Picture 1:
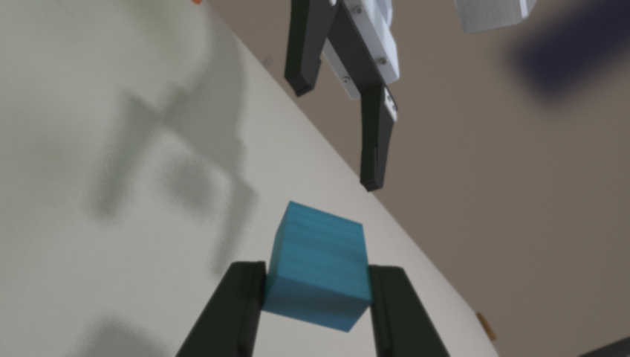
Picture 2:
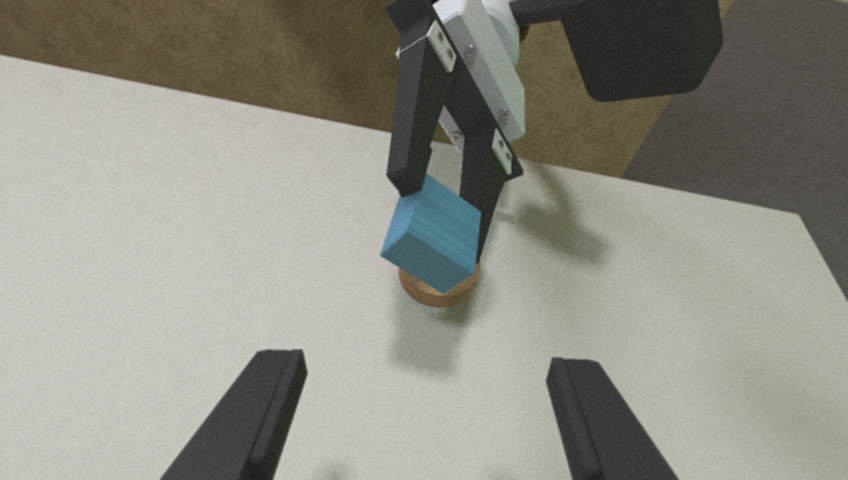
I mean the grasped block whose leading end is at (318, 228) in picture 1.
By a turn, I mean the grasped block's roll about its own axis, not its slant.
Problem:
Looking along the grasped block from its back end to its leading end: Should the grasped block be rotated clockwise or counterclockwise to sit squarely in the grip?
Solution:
counterclockwise
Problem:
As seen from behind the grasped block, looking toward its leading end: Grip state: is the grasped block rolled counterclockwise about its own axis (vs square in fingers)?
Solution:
no
